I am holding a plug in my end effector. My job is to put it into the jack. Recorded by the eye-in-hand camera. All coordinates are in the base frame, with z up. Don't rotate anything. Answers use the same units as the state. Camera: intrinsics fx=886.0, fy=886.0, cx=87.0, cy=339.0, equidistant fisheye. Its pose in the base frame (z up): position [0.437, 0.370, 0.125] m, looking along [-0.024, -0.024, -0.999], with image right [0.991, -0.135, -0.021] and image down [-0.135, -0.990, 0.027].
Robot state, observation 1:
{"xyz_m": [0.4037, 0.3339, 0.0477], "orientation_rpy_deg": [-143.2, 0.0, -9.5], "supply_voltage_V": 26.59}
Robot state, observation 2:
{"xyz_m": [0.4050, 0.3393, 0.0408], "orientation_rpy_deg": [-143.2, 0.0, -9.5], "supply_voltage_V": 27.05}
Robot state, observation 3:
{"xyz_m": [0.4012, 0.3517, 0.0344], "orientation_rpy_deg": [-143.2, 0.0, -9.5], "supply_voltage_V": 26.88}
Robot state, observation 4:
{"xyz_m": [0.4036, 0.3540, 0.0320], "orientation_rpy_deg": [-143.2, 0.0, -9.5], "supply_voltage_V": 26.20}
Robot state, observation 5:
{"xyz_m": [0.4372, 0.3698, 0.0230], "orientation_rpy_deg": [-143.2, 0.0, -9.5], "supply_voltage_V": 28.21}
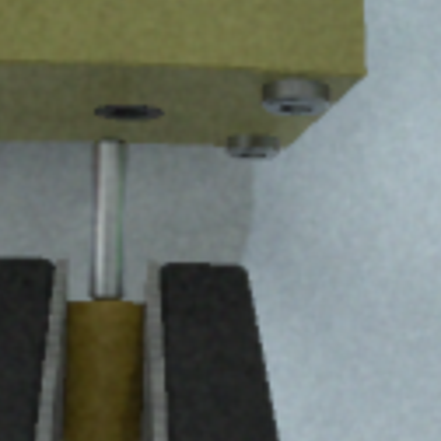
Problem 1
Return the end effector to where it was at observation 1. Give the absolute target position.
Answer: [0.4037, 0.3339, 0.0477]
